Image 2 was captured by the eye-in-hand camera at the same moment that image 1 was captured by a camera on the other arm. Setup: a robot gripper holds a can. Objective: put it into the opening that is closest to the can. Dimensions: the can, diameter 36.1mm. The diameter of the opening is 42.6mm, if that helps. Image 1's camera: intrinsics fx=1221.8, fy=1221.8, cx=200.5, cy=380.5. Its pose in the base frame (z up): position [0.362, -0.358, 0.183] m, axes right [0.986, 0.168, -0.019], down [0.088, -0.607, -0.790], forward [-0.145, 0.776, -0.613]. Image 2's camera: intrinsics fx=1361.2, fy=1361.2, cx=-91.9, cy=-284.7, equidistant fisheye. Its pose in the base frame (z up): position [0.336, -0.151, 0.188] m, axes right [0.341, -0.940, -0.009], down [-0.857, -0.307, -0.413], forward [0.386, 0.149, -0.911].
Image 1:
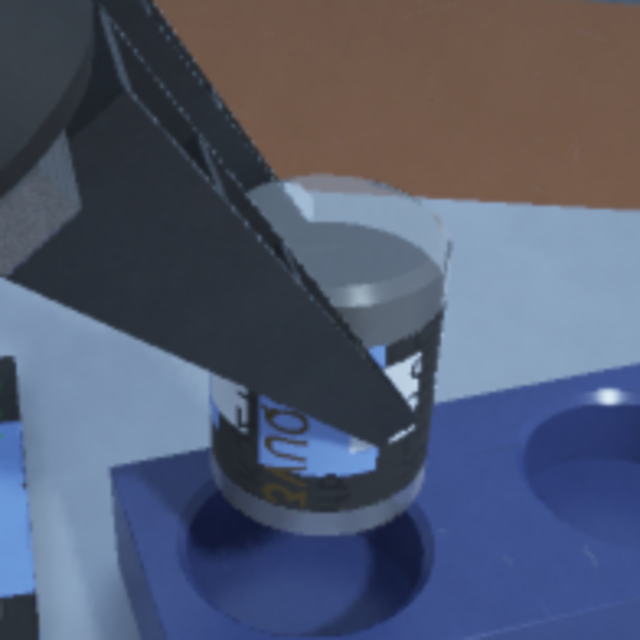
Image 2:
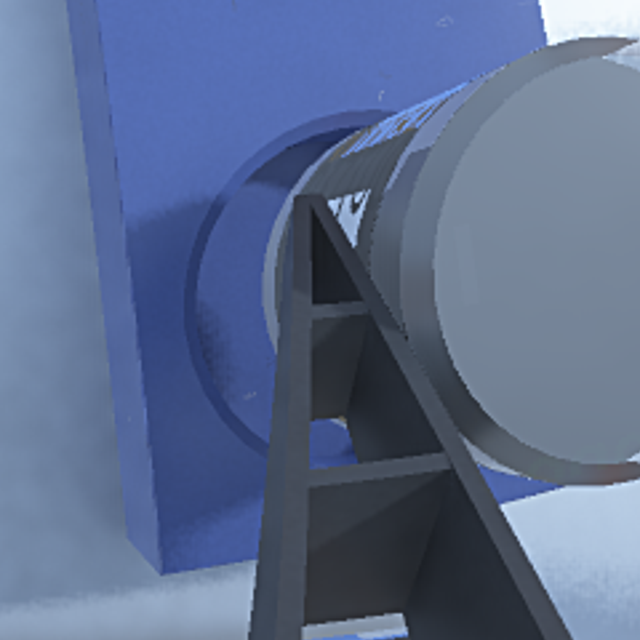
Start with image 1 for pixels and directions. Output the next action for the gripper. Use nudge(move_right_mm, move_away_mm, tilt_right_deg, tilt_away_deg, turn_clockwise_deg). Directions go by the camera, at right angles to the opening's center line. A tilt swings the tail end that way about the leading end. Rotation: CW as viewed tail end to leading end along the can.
nudge(-1.6, -0.5, 0, 0, 0)
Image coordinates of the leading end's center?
(316,469)
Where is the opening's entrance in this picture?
(304,538)
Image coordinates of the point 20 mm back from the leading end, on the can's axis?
(321,376)
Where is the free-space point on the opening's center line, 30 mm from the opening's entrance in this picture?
(310,407)
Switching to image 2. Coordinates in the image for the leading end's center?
(417,279)
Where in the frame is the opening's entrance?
(371,296)
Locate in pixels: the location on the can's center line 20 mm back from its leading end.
(488,273)
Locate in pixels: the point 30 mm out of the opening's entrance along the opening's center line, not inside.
(465,291)
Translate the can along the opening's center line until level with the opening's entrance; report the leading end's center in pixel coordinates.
(371,283)
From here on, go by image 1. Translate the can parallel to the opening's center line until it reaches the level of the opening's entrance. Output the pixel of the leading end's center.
(313,536)
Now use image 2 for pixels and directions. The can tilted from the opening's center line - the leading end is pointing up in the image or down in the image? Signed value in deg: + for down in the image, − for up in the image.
0
